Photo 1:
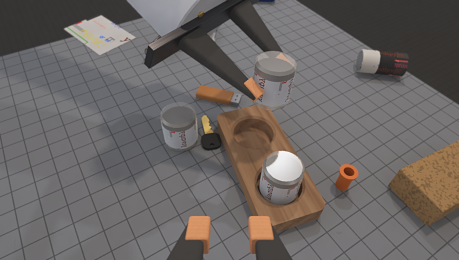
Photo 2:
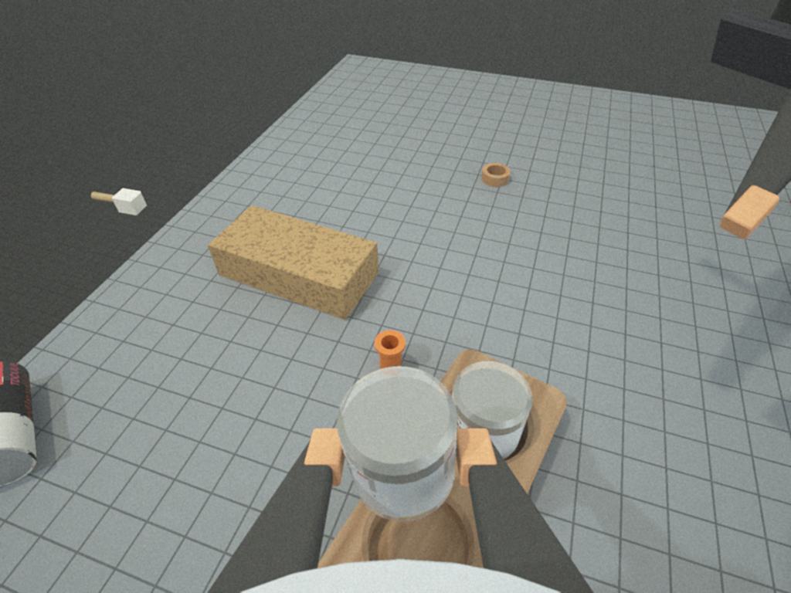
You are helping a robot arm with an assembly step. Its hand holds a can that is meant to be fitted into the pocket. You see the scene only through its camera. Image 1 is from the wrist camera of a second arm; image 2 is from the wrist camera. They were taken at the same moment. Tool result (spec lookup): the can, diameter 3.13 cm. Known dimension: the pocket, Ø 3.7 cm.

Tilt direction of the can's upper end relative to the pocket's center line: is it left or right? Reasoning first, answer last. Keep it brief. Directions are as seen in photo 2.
Leading end at (404, 471)
30 mm back along its center line: (397, 424)
If it were straight, that would be at (404, 423)
The difference has a component of 6.9 px left
At about 3.75 px/mm, that's 6.9 / 3.75 = 1.8 mm
Its upper end leans asin(1.8 / 30) = 3° that way, so its leading end points right
Final answer: Left

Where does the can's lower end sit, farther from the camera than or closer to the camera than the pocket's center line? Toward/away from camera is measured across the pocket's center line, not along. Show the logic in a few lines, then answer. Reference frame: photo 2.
Photo 2: leading end at (404, 471), pocket at (418, 540)
Photo 1: leading end at (269, 99), pocket at (253, 131)
Let g be the gap along the axis, d the offset away from photo 2's camera, and s the offset to the right in photo 2
s ≈ -5.7 mm
In photo 2 it looks 18.8 mm out along the axis: 0.29 g + 0.96 d + 0.05 s = 18.8
In photo 1 it looks 27.8 mm out along the axis: 0.66 g - 0.43 d - 0.61 s = 27.8
Solving: g = 41.6 mm, d = 7.3 mm
Final answer: Farther
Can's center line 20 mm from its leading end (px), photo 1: (272, 79)
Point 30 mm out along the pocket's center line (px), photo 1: (256, 108)
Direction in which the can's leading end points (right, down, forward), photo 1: [-0.05, 0.70, 0.71]
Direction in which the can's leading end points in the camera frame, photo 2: [0.06, 0.68, 0.73]
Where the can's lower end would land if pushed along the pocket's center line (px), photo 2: (403, 518)
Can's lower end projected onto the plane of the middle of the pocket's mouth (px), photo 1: (263, 132)

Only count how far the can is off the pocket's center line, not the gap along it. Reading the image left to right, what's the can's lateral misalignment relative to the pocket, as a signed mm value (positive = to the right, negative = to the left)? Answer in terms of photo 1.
+9.4 mm

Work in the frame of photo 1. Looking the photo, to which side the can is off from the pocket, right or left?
Right
